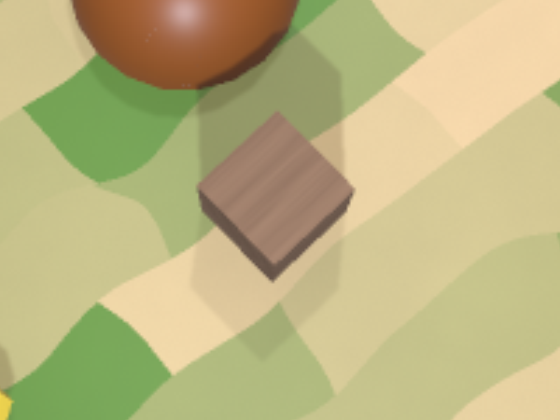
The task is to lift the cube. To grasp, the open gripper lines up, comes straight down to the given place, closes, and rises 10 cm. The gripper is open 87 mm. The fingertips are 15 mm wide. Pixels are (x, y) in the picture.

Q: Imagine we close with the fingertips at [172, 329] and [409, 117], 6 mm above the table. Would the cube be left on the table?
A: No
